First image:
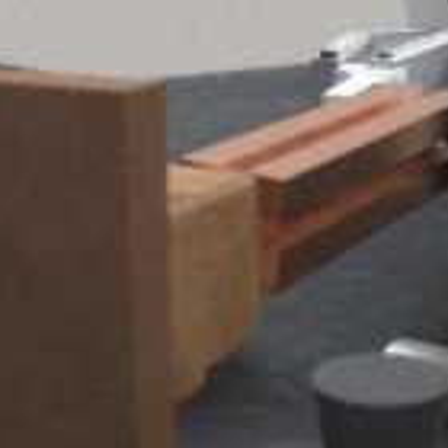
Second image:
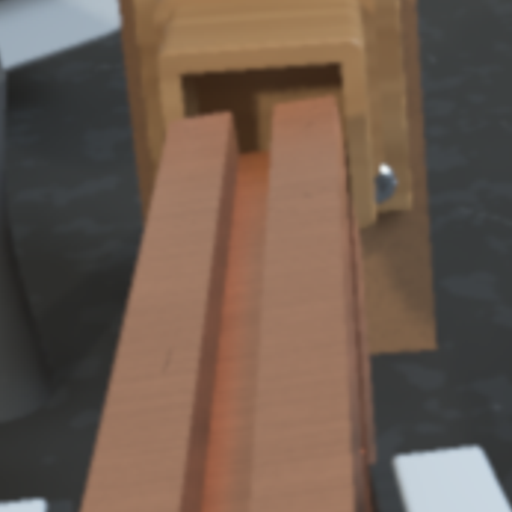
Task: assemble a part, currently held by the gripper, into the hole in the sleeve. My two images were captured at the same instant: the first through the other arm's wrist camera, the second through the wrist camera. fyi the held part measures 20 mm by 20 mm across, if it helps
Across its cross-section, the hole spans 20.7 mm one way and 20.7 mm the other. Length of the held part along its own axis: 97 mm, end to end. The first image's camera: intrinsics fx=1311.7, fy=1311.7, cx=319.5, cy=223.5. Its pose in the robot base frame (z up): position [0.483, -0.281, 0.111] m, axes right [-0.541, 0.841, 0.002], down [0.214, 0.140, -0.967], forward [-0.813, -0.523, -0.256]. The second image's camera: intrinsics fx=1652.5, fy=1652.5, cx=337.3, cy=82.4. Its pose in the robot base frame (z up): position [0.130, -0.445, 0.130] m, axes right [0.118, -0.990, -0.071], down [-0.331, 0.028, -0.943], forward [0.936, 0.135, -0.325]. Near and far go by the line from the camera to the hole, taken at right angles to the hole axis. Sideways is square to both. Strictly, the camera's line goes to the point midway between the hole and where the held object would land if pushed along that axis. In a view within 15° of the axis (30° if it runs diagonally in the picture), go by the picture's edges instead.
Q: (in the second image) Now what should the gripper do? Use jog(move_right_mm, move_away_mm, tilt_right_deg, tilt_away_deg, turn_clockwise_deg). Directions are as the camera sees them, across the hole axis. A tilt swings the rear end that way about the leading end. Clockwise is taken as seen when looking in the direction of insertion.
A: jog(-0.3, 0.1, 0, 0, 5)

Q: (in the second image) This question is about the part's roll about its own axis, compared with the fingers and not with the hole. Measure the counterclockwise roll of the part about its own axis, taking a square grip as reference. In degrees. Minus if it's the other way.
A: 5.1
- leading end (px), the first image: [226, 226]
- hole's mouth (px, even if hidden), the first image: [184, 248]
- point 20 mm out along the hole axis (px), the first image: [244, 219]
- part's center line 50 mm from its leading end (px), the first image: [347, 168]
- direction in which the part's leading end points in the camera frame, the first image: [-0.42, 0.23, -0.88]
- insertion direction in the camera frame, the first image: [-0.42, 0.23, -0.88]
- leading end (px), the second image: [266, 184]
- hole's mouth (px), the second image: [267, 143]
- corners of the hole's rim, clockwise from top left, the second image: [179, 73], [341, 61], [352, 211], [195, 222]
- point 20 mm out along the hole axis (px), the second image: [263, 204]
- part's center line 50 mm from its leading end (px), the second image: [254, 391]
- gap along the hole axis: 1.42 cm
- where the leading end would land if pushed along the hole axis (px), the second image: [269, 142]
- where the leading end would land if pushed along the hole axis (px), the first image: [183, 247]
